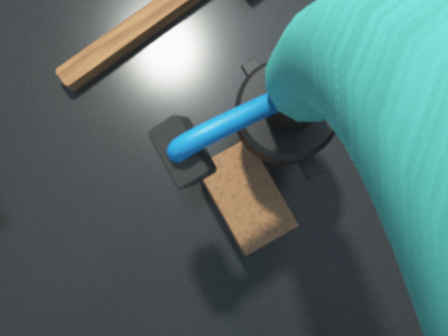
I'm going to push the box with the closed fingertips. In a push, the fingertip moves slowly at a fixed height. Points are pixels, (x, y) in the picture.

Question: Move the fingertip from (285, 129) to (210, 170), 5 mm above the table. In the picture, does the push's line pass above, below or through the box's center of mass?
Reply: Above it

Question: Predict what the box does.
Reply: It slides, and turns counterclockwise by about 45° (seen from above).
